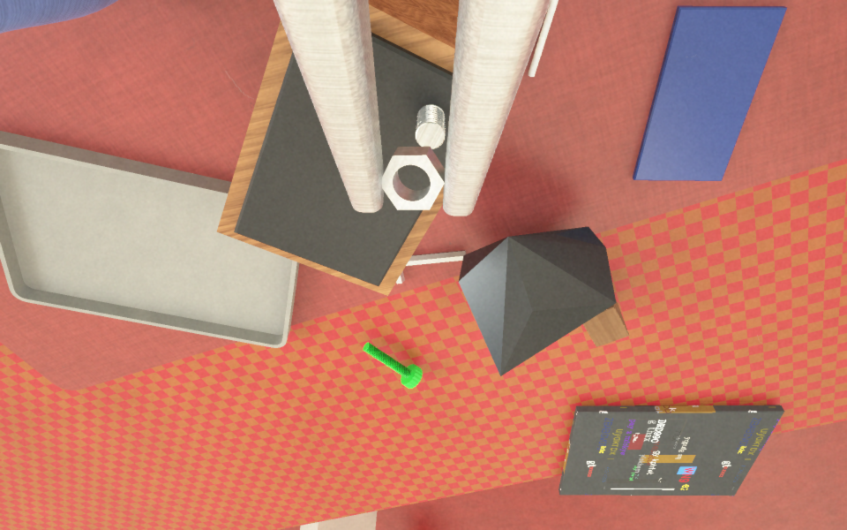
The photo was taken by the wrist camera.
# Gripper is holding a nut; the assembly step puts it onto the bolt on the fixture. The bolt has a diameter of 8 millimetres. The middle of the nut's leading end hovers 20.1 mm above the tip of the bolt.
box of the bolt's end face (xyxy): [415, 122, 444, 149]
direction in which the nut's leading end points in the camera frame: [0.14, -0.48, 0.87]
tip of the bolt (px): [430, 136]
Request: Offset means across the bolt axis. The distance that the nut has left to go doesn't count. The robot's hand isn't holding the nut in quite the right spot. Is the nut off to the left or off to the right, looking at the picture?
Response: It's off to the left.
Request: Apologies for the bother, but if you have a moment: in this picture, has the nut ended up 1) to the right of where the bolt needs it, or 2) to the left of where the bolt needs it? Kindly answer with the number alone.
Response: 2
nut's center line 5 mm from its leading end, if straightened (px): [415, 183]
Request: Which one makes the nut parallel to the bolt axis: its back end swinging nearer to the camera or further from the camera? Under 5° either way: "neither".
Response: further
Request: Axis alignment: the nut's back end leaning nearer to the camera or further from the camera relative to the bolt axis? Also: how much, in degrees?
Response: 9.0° nearer
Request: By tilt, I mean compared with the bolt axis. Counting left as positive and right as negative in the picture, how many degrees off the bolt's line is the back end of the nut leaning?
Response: 6.7°
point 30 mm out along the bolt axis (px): [427, 196]
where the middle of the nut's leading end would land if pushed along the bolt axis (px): [418, 135]
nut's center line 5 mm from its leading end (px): [412, 180]
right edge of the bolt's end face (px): [444, 137]
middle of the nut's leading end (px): [415, 173]
